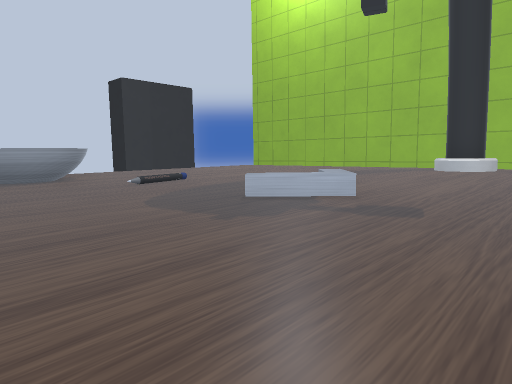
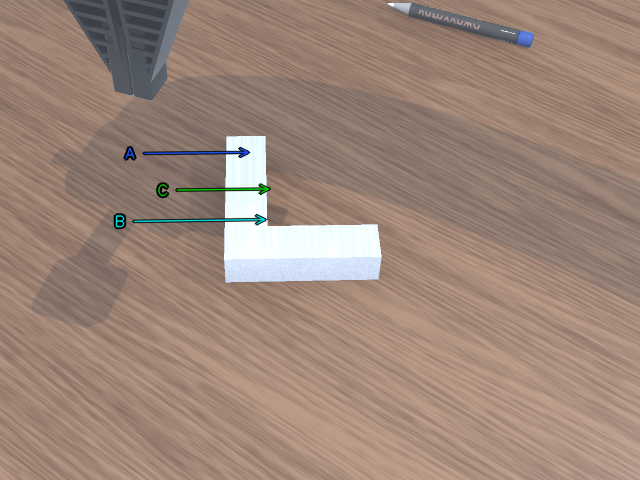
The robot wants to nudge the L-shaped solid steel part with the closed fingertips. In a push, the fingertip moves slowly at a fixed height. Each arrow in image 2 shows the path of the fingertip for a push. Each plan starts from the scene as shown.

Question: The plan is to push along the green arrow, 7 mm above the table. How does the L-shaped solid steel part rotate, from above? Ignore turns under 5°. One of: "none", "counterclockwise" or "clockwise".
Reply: clockwise

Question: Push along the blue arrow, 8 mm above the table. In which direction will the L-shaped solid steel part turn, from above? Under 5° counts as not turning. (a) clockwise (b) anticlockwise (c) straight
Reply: a

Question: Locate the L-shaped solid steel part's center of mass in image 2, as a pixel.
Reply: (275, 223)
